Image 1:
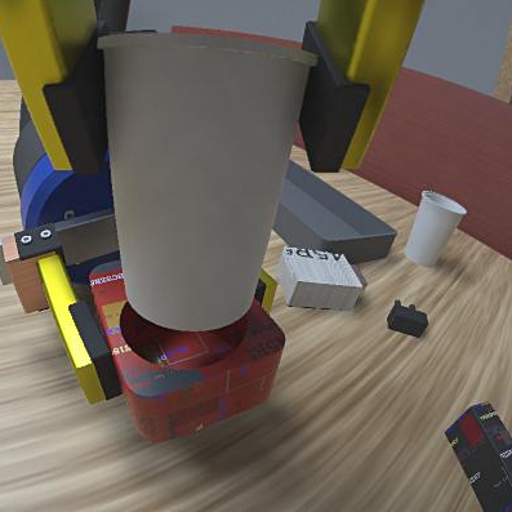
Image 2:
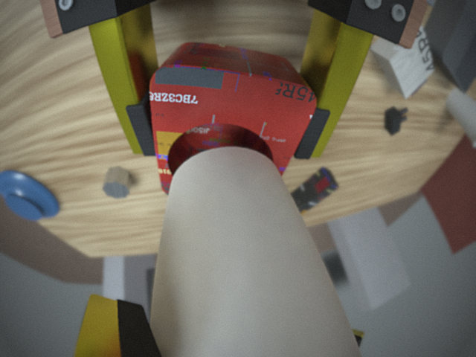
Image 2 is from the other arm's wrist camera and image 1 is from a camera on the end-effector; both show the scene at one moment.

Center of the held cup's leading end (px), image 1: [189, 289]
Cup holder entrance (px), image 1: [183, 317]
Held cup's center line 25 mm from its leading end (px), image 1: [195, 203]
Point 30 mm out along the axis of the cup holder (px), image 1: [182, 230]
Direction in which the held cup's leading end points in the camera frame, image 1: [-0.09, 0.93, 0.36]
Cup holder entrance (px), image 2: [220, 167]
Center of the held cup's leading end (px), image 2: [226, 191]
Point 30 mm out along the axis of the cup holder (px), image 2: [218, 250]
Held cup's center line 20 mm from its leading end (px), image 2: [234, 249]
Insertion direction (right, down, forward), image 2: [-0.03, -0.77, 0.64]
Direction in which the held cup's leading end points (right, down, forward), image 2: [-0.14, -0.71, 0.69]
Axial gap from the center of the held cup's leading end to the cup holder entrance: 10.3 mm
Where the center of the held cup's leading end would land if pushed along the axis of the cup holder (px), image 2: [226, 167]
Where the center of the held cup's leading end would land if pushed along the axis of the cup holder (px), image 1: [189, 314]

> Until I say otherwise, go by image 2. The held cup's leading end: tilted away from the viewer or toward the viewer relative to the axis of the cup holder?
Away

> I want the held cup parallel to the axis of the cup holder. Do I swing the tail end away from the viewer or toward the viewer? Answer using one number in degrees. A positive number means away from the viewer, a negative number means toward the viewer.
4

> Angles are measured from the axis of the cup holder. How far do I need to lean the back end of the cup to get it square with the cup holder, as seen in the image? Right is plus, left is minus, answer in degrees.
-6°

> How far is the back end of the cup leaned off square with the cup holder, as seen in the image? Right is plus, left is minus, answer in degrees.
6°

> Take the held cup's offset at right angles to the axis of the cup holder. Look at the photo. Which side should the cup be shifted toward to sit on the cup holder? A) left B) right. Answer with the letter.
A

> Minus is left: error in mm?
2.2 mm

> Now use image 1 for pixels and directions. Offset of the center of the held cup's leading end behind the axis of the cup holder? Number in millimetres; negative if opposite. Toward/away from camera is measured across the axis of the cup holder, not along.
1.1

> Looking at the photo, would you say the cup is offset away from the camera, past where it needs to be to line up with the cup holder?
Yes
